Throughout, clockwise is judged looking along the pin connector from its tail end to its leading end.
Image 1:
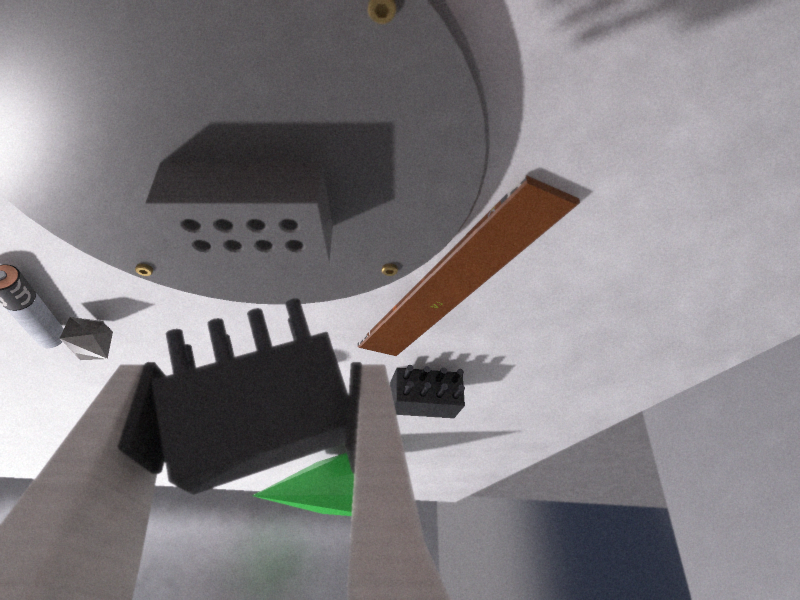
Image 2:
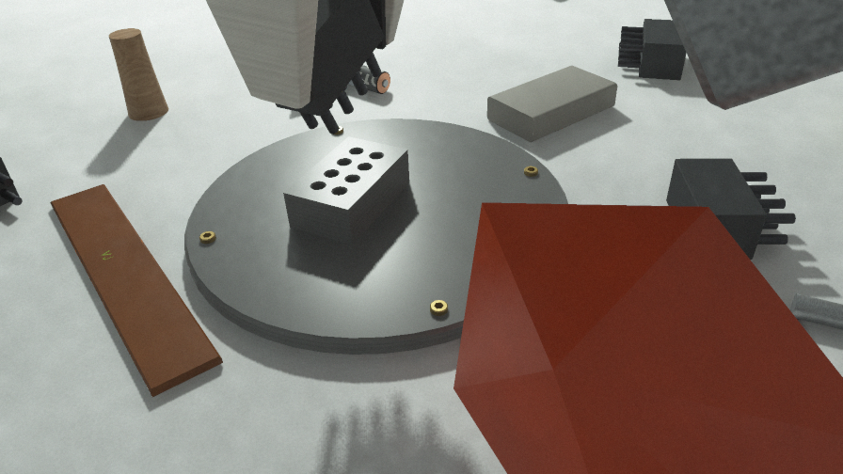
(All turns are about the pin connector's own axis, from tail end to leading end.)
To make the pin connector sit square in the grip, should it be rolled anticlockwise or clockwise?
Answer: Anticlockwise

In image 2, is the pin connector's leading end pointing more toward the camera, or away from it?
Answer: Away
